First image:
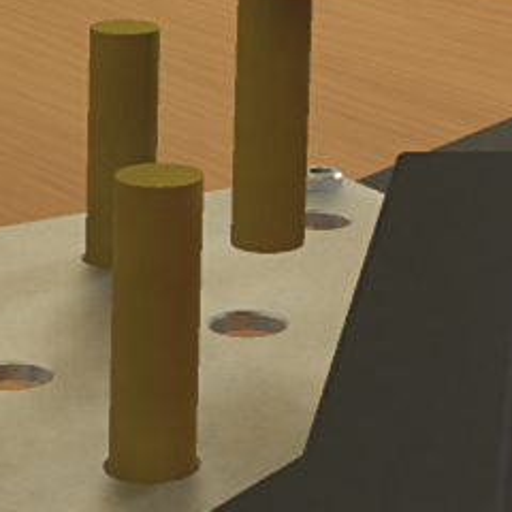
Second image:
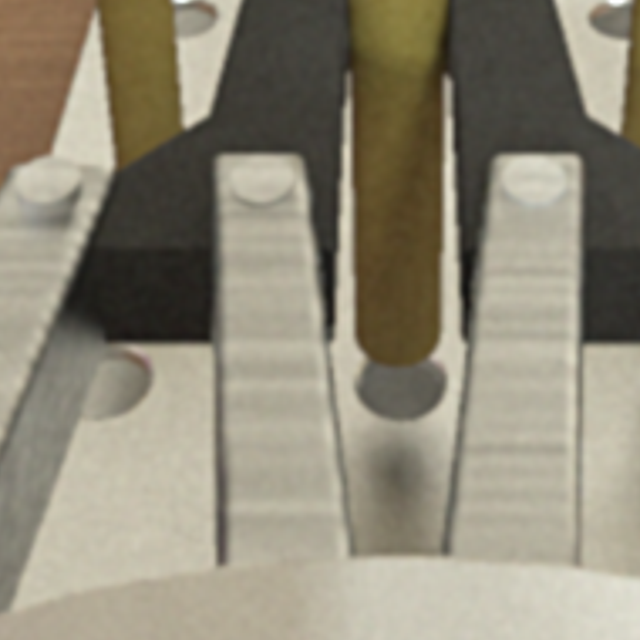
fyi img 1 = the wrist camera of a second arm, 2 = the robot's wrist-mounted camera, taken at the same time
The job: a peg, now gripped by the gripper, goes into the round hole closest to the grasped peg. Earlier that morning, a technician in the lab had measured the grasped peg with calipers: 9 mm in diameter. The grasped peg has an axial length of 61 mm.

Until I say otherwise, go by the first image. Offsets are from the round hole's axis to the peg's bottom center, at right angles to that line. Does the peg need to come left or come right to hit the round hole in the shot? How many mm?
Left, 2 mm

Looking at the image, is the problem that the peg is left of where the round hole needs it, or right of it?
It's right of it.

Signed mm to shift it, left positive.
2 mm

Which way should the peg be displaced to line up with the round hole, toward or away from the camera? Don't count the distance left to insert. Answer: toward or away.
toward
